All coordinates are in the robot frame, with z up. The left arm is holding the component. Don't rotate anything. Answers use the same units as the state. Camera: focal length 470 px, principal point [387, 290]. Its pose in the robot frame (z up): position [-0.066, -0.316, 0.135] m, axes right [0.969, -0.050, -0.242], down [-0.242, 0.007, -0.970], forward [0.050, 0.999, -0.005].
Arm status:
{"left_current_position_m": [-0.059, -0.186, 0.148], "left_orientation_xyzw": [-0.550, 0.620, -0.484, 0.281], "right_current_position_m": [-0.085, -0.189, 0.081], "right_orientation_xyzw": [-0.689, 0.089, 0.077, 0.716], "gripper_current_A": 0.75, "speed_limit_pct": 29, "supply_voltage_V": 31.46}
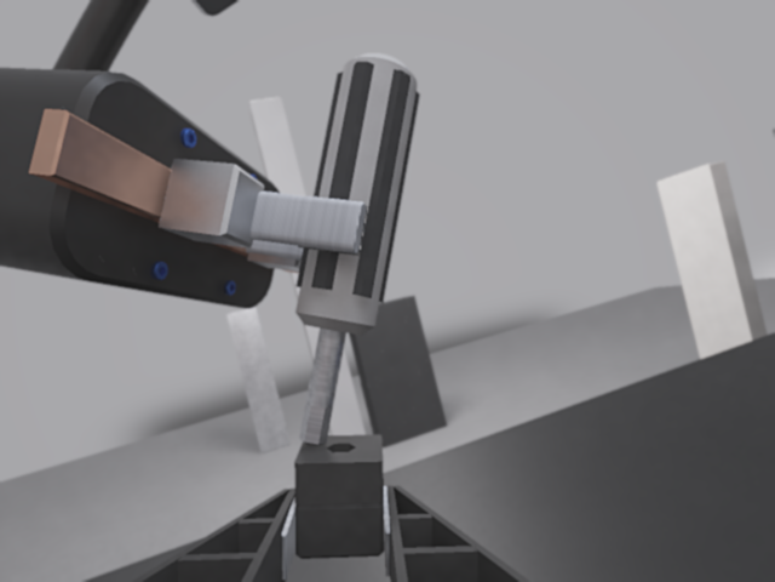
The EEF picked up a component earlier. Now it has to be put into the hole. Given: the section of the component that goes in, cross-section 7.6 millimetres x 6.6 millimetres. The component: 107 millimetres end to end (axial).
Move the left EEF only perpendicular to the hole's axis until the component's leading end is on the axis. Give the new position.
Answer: [-0.051, -0.189, 0.146]
